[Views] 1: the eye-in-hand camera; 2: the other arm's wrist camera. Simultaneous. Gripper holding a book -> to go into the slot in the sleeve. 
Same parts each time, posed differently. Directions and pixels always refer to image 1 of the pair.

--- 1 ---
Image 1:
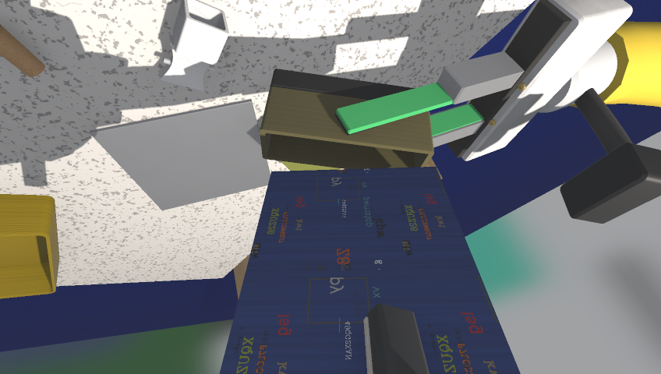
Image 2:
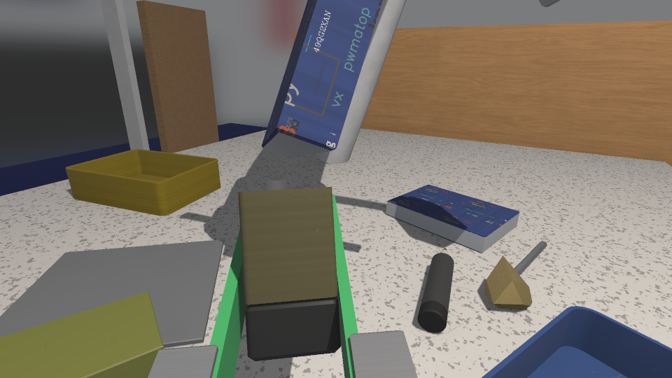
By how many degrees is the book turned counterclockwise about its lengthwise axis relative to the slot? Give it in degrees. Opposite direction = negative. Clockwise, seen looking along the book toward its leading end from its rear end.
10.0
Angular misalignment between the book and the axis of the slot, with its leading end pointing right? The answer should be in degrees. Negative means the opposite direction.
-3.5
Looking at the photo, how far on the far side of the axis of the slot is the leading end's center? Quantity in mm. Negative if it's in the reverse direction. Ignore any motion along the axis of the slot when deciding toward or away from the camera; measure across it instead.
0.8
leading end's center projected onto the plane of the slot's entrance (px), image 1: [353, 156]
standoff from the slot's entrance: 16.5 mm

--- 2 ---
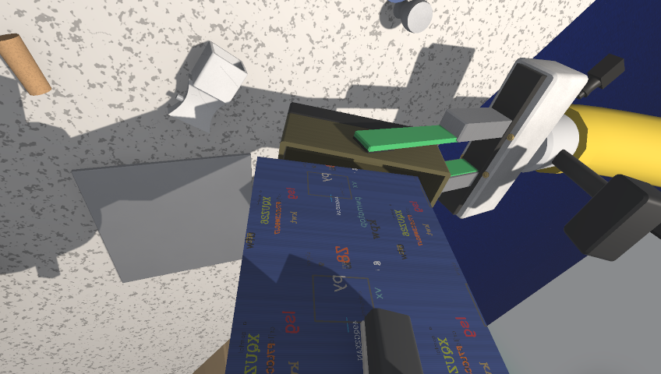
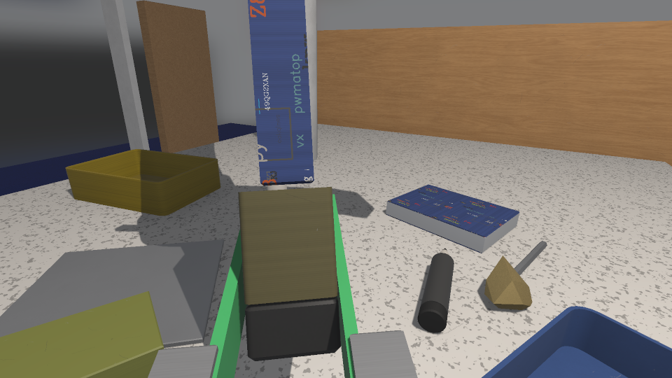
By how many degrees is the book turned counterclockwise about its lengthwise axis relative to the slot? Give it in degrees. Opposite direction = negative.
0.1
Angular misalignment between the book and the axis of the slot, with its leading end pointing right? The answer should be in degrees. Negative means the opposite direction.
-5.4
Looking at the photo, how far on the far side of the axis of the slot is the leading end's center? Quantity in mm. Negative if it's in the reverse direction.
-4.0
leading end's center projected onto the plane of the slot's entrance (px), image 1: [337, 172]
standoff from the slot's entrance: 5.8 mm

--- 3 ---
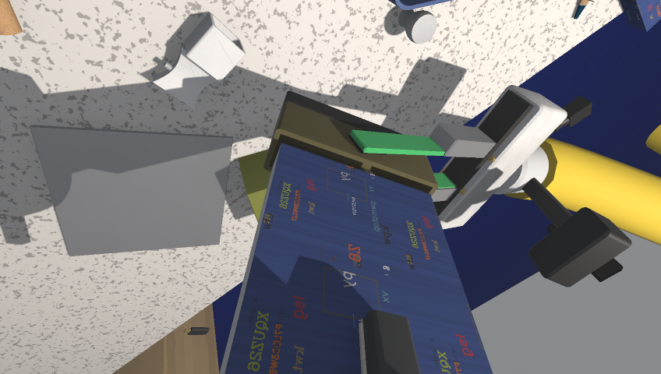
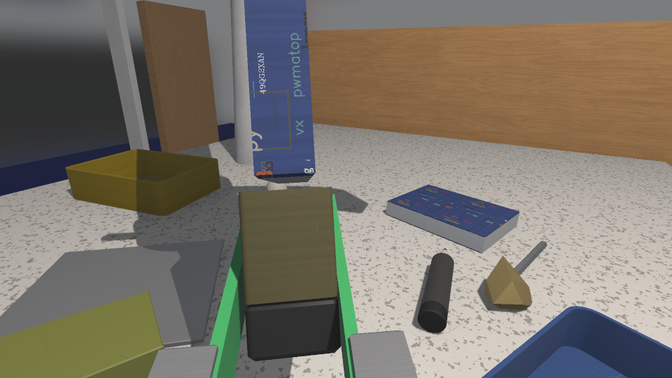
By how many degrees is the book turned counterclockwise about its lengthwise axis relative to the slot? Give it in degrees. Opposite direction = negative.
0.0
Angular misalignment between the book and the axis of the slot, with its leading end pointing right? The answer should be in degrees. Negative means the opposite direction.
0.0
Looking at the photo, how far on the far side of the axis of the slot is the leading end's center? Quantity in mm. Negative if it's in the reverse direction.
0.0
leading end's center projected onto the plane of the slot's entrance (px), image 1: [352, 177]
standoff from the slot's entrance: 3.7 mm
